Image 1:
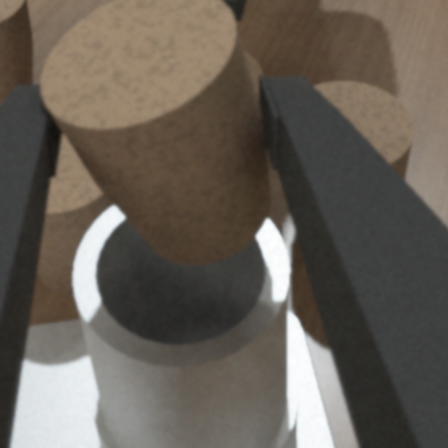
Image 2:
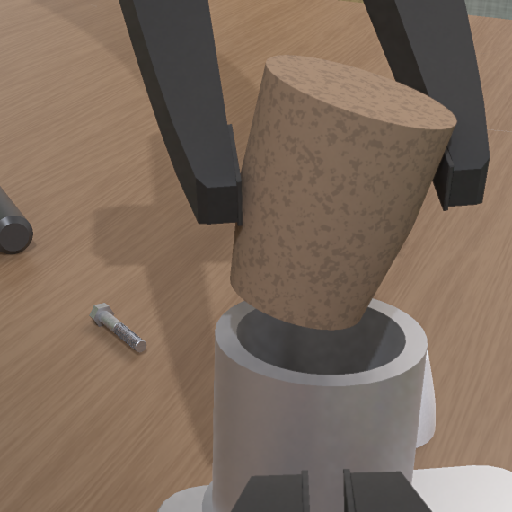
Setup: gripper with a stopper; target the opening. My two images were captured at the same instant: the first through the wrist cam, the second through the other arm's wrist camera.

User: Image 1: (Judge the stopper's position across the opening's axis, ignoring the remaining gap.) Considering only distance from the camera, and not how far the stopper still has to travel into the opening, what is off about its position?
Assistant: It is too far from the camera

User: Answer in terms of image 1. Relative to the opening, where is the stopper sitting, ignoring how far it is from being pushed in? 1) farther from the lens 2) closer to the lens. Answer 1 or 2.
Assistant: 1

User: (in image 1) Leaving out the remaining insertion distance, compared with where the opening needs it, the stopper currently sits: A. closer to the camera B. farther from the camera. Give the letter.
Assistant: B

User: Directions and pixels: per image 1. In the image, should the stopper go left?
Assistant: Yes

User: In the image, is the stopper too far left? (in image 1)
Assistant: No

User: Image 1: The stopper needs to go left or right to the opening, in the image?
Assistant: Left

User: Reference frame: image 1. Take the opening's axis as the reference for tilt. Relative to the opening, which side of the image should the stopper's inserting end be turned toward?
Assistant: Left

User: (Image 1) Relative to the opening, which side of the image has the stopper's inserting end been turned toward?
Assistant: Right
